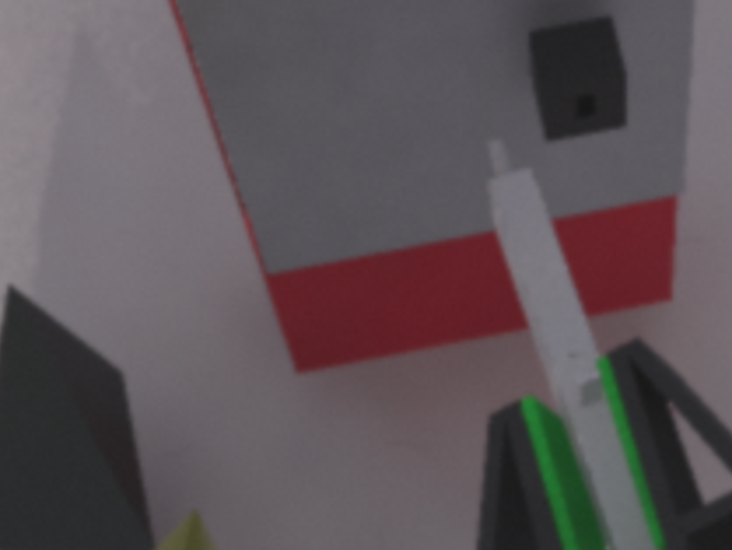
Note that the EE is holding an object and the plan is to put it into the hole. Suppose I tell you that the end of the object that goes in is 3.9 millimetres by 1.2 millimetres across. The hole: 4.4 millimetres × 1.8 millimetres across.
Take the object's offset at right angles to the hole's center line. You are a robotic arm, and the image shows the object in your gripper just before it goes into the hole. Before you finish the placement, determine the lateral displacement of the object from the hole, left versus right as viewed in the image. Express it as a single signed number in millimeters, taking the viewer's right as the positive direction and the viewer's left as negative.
-9.6 mm
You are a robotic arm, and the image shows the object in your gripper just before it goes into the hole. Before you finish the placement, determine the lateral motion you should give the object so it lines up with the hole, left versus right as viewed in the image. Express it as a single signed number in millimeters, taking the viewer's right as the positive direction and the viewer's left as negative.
+9.6 mm
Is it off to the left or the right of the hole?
left
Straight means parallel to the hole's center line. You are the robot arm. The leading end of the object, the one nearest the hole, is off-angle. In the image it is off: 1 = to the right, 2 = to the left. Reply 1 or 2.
2
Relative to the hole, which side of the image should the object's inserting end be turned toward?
Right
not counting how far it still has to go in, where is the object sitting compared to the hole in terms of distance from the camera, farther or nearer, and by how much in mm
farther, 3.1 mm
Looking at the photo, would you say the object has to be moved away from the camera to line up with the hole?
No
